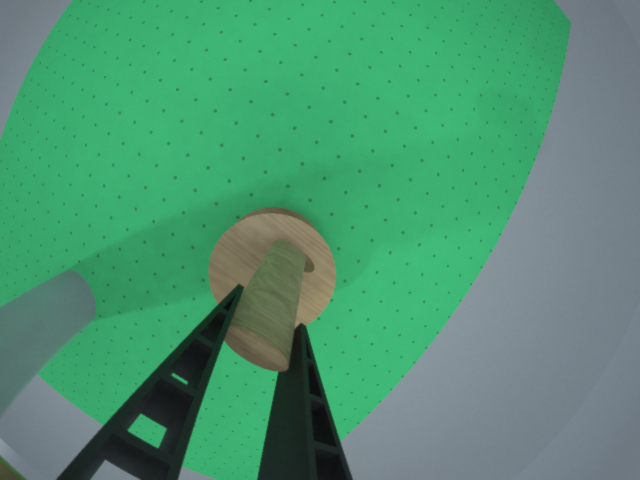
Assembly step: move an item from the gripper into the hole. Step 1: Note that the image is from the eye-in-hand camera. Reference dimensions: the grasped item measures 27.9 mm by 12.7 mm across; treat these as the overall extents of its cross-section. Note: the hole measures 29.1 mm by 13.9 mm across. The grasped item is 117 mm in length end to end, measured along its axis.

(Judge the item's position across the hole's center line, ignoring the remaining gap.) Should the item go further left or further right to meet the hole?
right
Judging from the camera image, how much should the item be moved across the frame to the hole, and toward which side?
6.1 mm toward the right
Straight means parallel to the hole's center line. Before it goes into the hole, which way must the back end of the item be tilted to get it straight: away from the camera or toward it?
The back end must be tilted 2° toward the camera.
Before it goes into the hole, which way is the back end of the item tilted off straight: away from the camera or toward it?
The back end is tilted 2° away from the camera.
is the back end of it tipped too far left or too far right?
left
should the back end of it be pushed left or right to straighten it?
right
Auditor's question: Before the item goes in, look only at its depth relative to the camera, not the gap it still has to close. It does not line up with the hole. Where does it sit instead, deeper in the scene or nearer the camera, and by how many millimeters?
Nearer the camera, 10.5 mm
